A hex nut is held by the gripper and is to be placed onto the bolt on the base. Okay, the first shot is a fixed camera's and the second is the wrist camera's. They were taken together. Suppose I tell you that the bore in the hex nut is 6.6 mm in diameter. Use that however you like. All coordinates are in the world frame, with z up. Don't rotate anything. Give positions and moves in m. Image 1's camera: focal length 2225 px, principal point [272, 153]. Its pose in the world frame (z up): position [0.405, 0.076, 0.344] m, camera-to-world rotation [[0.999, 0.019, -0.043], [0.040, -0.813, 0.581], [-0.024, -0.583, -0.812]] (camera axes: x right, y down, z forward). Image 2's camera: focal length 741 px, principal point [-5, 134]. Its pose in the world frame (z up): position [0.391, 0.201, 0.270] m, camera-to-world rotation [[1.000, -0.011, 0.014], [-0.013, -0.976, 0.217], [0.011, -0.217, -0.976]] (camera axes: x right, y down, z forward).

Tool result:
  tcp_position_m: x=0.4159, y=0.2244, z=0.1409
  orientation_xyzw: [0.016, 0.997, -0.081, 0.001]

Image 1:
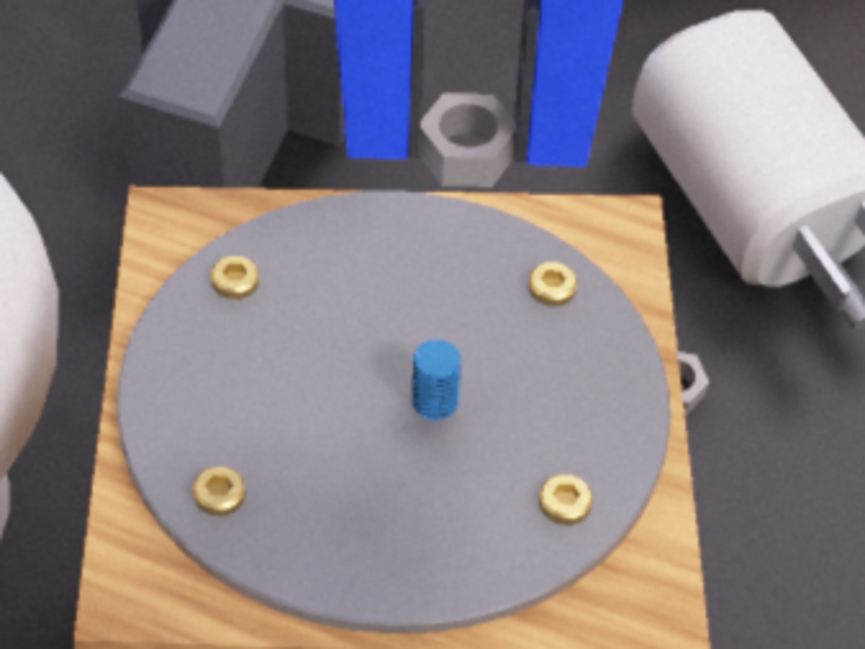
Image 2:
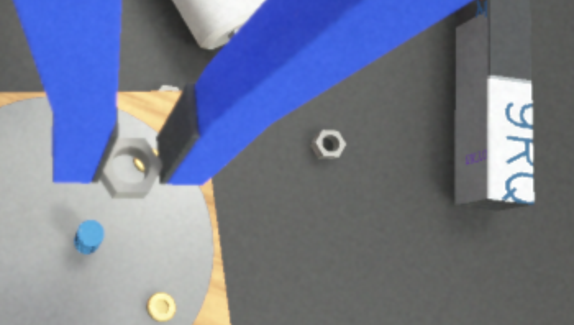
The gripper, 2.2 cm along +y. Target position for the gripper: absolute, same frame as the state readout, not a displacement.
x=0.4159, y=0.2464, z=0.1409

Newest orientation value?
[0.016, 0.997, -0.081, 0.001]

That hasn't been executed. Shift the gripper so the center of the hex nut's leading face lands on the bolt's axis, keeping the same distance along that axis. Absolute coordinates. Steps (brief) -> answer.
Now at x=0.4159, y=0.2244, z=0.1409
Move by x=-0.0021, y=-0.0026, z=0.0004
x: 0.4159 - 0.0021 = 0.4138
y: 0.2244 - 0.0026 = 0.2218
z: 0.1409 + 0.0004 = 0.1413
So: x=0.4138, y=0.2218, z=0.1413
